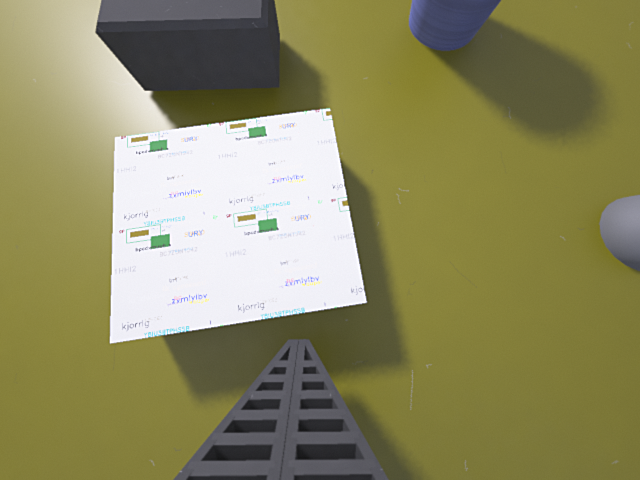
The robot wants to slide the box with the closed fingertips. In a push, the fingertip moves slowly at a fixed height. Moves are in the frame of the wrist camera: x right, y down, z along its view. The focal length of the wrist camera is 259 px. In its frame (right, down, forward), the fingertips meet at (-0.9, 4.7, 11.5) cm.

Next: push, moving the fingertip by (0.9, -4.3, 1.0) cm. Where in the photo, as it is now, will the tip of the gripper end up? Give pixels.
(320, 248)

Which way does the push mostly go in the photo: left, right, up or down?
up

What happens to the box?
It slides, and turns counterclockwise by about 20° (seen from above).

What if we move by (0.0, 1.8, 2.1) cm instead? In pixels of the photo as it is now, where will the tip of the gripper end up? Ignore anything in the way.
(302, 364)
